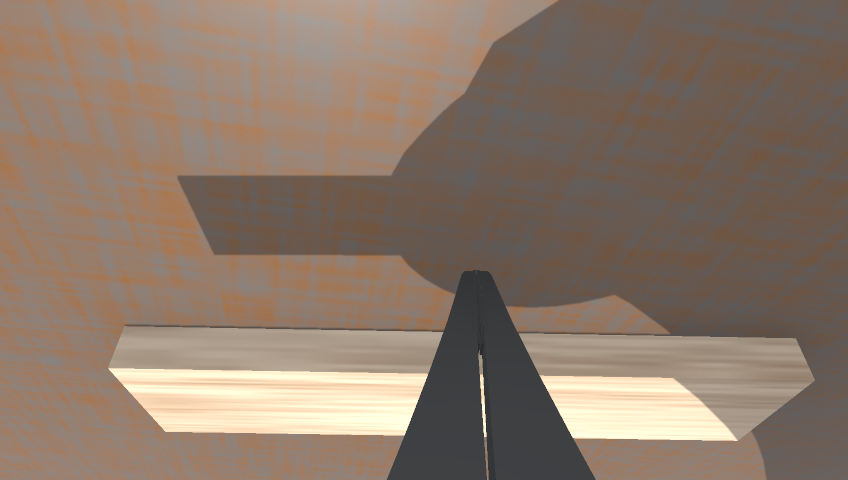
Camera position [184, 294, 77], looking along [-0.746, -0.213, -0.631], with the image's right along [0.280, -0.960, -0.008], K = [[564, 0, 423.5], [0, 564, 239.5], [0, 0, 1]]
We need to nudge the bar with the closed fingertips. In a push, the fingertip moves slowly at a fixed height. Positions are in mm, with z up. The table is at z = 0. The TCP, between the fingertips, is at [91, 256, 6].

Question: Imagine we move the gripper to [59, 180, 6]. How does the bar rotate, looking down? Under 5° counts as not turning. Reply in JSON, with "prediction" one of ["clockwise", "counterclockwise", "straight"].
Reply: {"prediction": "clockwise"}

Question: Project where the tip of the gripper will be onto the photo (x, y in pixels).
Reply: [684, 382]

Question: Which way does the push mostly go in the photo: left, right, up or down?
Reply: right

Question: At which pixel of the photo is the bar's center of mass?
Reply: [457, 388]

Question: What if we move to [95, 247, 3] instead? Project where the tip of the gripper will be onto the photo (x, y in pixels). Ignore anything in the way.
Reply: [519, 262]
